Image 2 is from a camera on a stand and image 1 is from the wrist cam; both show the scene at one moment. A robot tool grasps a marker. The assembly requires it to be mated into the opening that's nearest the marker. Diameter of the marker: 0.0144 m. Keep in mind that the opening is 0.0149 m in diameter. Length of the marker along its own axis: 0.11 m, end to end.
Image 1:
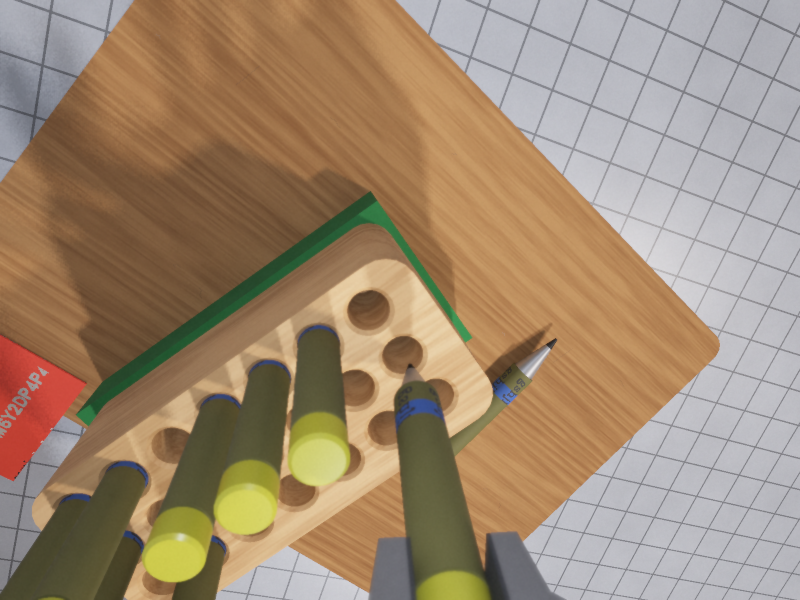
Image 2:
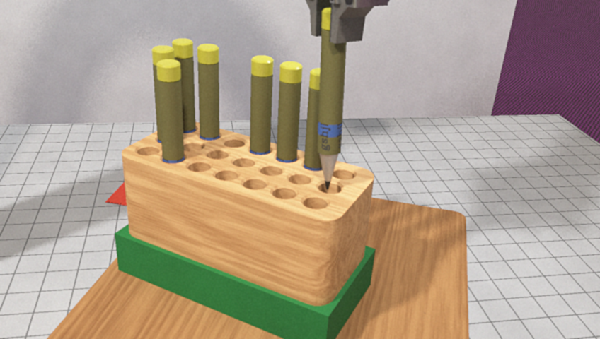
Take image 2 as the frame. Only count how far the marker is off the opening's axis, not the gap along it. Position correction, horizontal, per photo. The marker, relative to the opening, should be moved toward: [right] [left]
Right
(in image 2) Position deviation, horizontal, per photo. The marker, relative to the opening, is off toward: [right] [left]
Left
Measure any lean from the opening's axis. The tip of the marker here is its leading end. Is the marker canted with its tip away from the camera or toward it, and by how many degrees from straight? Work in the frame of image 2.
Tip toward the camera, 4°
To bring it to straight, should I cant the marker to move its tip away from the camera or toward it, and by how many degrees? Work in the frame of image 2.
Tip away from the camera, 4°
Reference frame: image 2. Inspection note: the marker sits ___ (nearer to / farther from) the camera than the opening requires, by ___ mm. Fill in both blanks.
Nearer to, 4 mm
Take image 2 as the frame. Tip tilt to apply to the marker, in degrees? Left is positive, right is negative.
+2°
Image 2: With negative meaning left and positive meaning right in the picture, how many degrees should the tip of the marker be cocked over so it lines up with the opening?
-2°
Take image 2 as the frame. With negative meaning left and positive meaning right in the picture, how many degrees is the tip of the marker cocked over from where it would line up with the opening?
2°
